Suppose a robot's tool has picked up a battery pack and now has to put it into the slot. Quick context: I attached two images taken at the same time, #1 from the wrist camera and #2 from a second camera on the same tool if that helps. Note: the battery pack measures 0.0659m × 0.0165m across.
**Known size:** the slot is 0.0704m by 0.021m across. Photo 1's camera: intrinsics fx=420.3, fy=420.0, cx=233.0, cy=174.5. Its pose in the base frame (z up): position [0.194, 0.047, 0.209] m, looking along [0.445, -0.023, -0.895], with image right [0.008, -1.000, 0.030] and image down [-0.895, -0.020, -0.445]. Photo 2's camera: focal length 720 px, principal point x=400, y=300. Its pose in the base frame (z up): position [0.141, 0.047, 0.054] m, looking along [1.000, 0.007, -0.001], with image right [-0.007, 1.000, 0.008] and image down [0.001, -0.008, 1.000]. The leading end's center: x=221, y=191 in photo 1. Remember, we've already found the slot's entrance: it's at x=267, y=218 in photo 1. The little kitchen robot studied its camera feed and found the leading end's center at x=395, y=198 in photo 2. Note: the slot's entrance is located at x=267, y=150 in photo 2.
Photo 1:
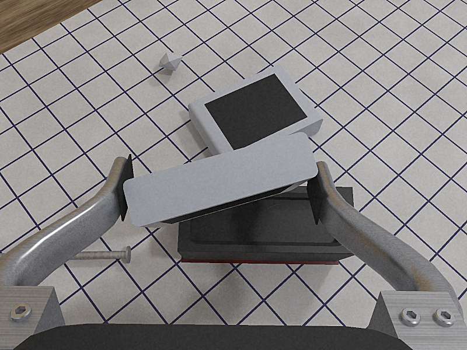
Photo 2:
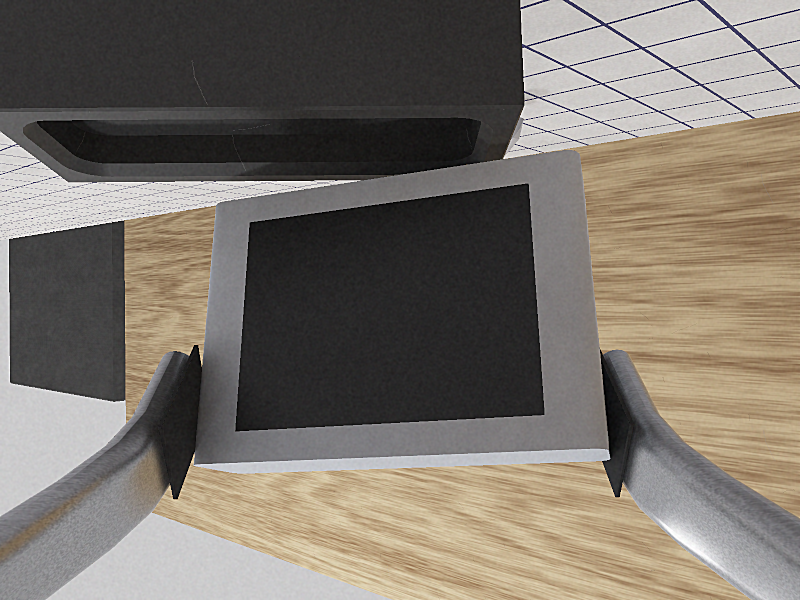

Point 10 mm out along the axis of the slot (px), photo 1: x=269, y=213
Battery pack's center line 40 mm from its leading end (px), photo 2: x=396, y=419
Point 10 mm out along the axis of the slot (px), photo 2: x=265, y=207
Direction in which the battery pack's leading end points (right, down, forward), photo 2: [0.00, -0.95, 0.32]
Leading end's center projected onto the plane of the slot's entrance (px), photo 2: x=395, y=172
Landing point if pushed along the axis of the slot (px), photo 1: x=221, y=194

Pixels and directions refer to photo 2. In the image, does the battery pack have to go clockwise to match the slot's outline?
Yes.

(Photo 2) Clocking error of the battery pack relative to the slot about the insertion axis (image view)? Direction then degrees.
CCW 17 deg

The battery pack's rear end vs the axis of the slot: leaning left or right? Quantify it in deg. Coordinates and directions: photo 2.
Left, 1 degree

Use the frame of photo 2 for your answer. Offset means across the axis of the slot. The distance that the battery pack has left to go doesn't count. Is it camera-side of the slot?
No.

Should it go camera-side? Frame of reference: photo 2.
Yes.

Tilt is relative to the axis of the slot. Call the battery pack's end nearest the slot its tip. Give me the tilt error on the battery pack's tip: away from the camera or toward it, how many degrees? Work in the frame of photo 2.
Away from the camera, 9°

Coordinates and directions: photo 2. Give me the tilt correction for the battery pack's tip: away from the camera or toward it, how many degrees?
Toward the camera, 9°

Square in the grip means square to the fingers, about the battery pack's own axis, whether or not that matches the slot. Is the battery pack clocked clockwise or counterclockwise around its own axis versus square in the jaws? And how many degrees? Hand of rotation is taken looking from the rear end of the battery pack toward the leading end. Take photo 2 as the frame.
Counterclockwise, 17 degrees

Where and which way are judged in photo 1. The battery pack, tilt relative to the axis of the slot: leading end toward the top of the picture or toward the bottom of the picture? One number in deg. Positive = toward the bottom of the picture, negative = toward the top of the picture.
-9
